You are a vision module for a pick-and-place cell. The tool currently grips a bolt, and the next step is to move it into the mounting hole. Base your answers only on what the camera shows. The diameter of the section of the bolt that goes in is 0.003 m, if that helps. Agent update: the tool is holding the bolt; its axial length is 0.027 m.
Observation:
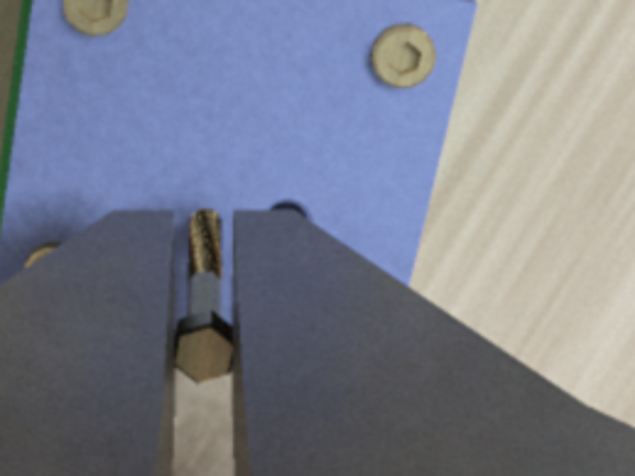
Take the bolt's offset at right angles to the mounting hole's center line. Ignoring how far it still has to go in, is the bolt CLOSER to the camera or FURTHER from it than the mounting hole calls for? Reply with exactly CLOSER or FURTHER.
CLOSER

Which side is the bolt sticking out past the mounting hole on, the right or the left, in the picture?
left
